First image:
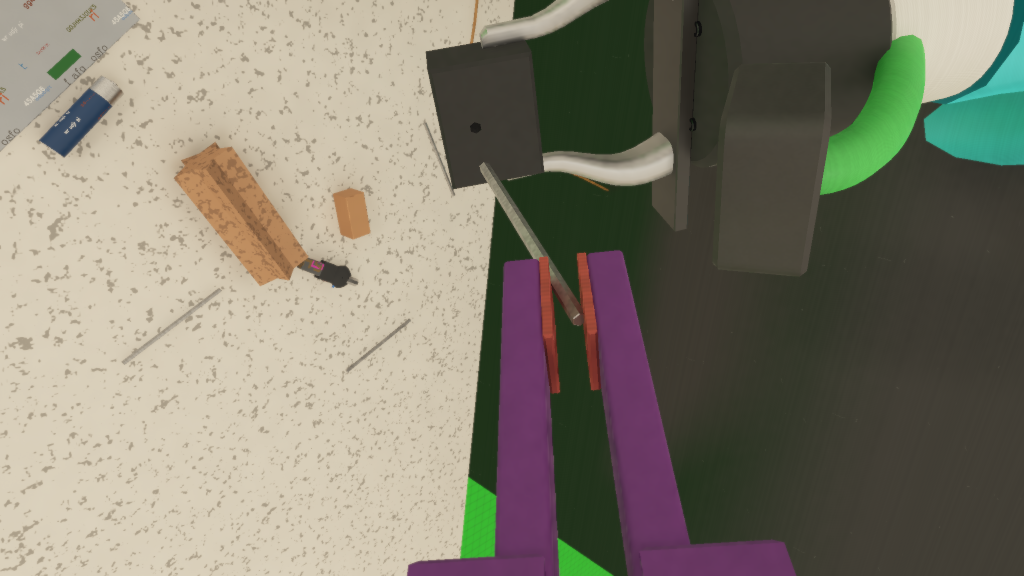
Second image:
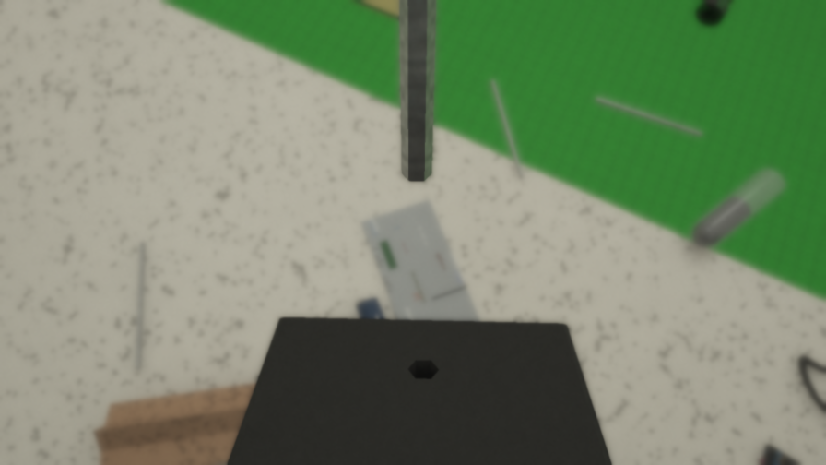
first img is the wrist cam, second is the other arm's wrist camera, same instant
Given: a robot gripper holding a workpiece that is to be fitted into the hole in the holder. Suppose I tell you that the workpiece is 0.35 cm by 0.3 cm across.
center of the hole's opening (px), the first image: [475, 127]
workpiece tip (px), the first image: [484, 166]
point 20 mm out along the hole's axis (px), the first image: [481, 152]
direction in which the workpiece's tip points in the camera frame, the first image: [-0.29, -0.56, 0.78]
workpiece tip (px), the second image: [416, 175]
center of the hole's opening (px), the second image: [423, 369]
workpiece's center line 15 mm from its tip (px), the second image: [417, 39]
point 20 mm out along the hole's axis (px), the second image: [426, 236]
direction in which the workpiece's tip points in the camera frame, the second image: [0.00, 0.79, 0.62]
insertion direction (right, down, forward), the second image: [0.00, 0.87, 0.49]
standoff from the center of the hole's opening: 28 mm
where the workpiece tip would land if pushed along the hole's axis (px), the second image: [414, 369]
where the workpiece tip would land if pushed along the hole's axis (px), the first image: [476, 131]
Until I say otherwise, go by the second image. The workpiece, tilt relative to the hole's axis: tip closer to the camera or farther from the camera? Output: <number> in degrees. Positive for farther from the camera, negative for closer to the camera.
+9
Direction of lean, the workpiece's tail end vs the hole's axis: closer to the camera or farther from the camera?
closer
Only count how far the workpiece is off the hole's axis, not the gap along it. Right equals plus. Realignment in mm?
1 mm
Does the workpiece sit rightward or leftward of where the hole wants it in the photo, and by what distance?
Leftward, 1 mm
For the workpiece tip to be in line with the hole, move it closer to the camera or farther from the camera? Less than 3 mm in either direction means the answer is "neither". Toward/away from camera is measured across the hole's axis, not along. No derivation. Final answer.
neither
